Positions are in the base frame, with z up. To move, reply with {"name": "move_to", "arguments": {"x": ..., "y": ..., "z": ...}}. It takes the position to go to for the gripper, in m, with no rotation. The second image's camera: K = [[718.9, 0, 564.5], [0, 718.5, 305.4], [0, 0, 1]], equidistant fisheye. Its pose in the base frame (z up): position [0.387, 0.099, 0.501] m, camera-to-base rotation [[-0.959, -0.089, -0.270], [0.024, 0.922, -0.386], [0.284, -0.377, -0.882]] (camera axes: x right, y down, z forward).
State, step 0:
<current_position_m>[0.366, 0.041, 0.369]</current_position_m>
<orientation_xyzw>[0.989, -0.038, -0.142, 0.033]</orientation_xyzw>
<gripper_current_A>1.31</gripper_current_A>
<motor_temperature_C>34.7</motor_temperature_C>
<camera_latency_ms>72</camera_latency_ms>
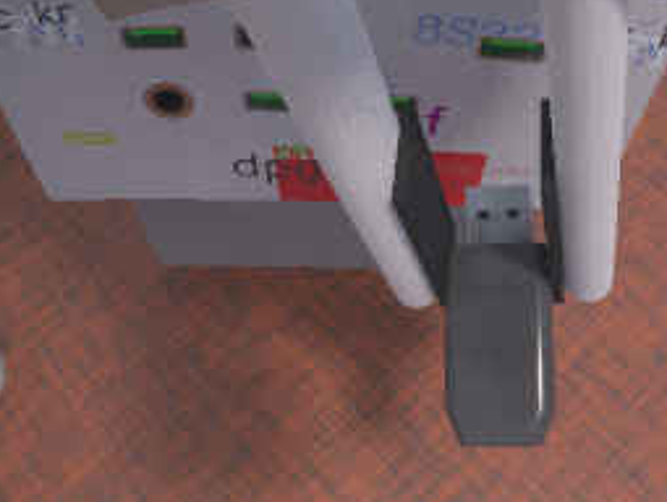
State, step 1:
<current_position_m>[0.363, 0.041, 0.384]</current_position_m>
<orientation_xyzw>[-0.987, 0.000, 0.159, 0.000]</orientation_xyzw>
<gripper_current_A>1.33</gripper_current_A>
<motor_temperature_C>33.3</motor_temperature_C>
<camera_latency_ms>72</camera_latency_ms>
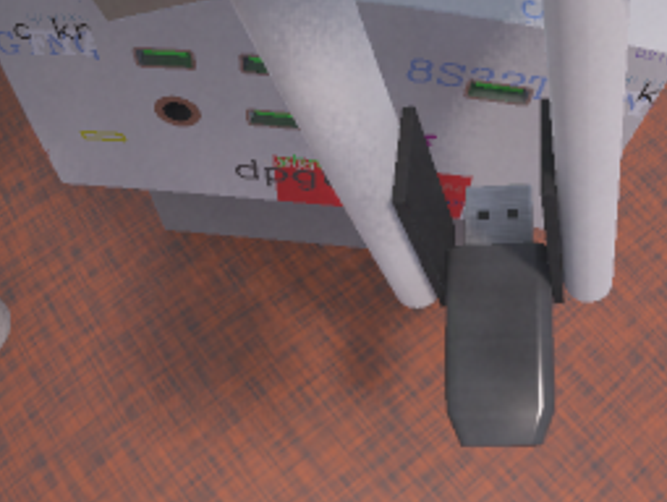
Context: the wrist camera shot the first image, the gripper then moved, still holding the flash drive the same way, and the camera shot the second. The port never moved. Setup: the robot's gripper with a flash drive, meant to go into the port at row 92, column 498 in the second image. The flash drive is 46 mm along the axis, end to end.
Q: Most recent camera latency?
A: 72 ms

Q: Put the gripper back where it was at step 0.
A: {"name": "move_to", "arguments": {"x": 0.366, "y": 0.041, "z": 0.369}}

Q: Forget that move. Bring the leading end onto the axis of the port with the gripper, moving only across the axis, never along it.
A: {"name": "move_to", "arguments": {"x": 0.363, "y": 0.041, "z": 0.382}}

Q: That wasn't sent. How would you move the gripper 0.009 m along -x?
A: {"name": "move_to", "arguments": {"x": 0.354, "y": 0.041, "z": 0.384}}
